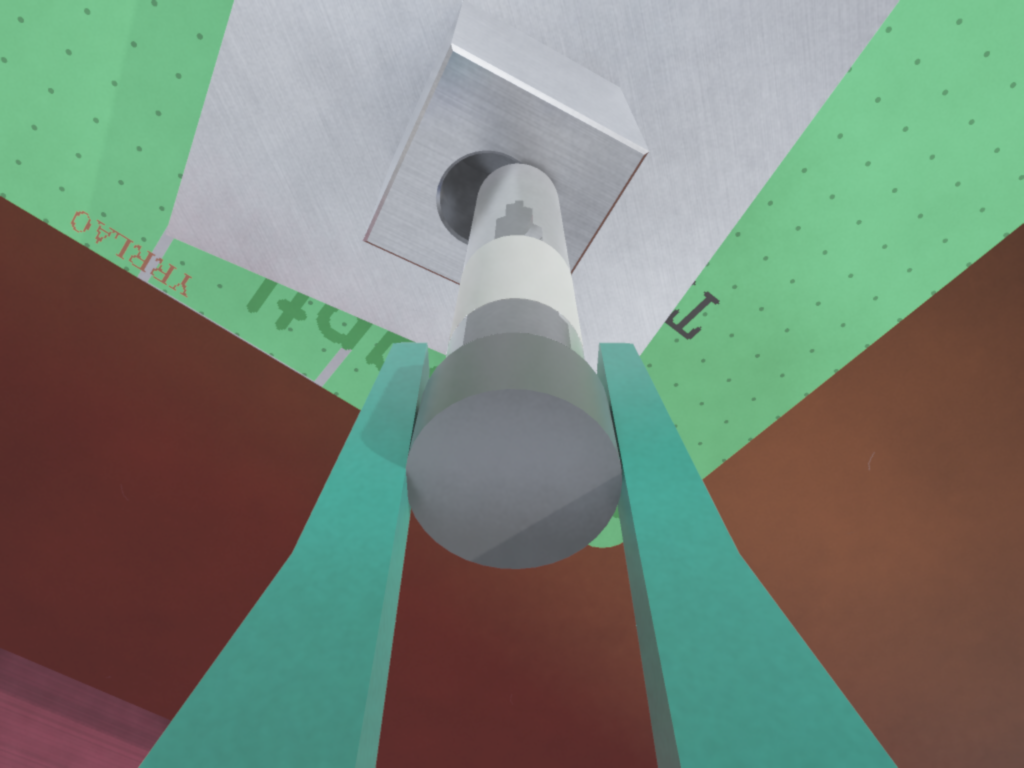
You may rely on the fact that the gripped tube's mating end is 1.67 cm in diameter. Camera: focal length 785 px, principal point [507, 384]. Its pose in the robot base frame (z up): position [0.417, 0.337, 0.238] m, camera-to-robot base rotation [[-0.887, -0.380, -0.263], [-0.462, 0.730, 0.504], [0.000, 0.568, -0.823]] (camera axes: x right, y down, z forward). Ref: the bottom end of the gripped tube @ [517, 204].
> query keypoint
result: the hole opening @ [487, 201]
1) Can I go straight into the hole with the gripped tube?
Not yet. Swing the gripped tube's back end 7 degrees to the far side, pivoting on its leading end. Move the gripped tube 6.2 mm left. Then guide it straight in.
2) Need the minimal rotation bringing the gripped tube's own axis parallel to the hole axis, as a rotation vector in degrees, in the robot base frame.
[-6, -4, 0]
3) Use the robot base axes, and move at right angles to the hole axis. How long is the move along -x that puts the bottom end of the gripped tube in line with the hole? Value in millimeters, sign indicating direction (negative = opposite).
-5.5
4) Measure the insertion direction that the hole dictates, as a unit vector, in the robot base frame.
[0.00, 0.00, -1.00]
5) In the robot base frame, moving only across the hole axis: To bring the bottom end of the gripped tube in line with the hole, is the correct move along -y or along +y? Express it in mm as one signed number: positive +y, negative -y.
2.8
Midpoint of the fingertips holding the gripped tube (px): [513, 356]
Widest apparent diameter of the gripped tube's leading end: 73 px
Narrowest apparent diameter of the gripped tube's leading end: 72 px
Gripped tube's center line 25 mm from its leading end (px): [517, 241]
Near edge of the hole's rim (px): [487, 154]
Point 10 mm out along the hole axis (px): [486, 220]
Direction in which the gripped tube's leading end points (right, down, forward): [0.02, -0.46, 0.89]
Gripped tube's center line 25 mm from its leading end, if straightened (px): [519, 257]
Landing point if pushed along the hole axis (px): [517, 202]
